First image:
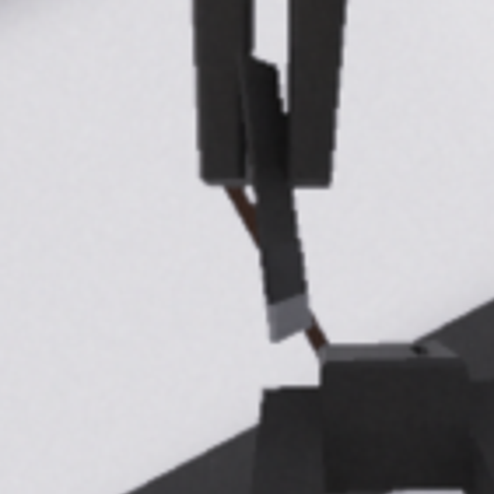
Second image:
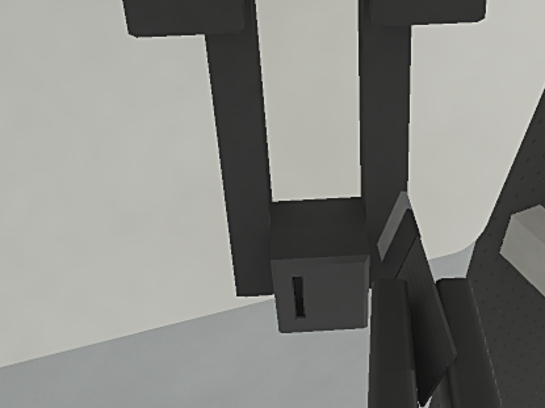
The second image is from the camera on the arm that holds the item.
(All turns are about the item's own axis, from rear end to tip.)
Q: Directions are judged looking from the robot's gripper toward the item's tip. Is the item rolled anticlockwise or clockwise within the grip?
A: clockwise
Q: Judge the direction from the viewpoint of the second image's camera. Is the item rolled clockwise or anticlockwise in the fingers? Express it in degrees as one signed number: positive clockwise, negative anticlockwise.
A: +17
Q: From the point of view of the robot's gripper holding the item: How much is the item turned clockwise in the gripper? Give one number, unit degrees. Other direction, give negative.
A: +17
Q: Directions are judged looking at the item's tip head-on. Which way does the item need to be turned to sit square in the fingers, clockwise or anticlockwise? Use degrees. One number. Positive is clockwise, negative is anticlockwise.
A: +17
